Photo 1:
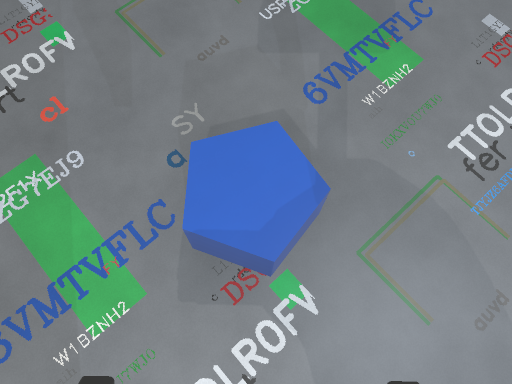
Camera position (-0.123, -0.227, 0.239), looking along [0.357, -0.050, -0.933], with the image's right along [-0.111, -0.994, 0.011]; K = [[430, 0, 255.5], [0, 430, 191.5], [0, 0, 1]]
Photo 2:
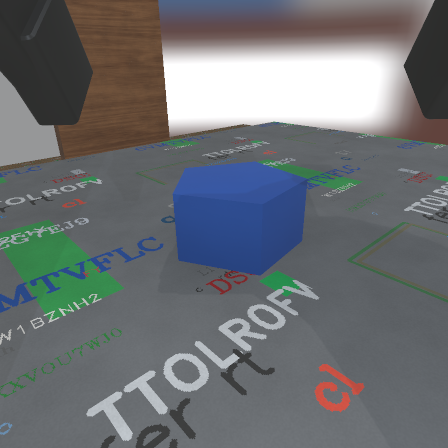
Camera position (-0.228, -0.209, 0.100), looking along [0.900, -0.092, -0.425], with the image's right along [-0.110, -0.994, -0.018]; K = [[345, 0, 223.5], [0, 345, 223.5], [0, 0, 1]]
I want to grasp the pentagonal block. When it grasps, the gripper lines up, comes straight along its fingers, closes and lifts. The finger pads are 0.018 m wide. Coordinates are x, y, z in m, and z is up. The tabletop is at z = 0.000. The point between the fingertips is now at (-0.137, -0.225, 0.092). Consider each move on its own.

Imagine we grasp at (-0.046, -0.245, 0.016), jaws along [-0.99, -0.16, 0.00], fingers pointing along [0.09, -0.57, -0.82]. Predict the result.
It's held firmly, and lifts cleanly.

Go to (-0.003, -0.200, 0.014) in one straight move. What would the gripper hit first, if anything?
The pentagonal block

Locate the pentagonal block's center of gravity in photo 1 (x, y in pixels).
(251, 199)

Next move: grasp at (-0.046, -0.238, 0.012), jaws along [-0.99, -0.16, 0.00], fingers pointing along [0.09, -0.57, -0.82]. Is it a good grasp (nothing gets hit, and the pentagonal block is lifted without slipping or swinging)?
Yes.

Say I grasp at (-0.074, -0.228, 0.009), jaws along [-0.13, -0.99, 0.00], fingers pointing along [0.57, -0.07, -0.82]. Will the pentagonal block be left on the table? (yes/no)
yes

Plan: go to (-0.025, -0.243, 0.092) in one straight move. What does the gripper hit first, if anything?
Nothing
